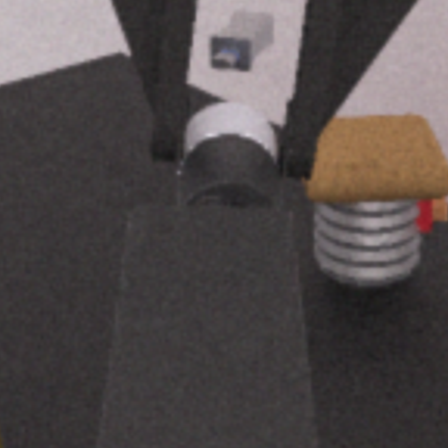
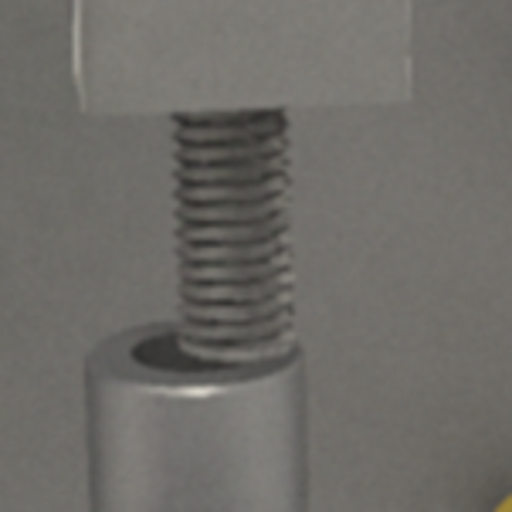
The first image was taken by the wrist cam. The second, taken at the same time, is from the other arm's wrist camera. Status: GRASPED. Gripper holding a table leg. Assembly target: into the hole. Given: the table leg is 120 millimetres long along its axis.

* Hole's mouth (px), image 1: [230, 231]
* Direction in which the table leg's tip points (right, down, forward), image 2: [0.03, 1.00, 0.09]
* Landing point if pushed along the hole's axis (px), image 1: [210, 218]
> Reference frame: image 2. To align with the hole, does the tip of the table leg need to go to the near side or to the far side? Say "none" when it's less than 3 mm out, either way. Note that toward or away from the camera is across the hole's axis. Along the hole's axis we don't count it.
none
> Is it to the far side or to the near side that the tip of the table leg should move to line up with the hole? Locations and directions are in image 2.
Far side
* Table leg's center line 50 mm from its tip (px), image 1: [208, 374]
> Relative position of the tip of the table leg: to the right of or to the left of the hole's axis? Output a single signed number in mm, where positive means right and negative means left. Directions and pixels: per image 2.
4
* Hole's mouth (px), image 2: [194, 350]
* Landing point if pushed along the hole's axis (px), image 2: [237, 357]
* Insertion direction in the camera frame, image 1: [0.01, -0.40, 0.91]
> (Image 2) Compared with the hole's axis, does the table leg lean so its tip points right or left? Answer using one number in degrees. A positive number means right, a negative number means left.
0
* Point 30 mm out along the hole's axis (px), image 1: [231, 315]
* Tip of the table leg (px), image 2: [236, 344]
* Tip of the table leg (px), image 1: [210, 221]
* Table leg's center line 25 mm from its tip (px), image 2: [228, 44]
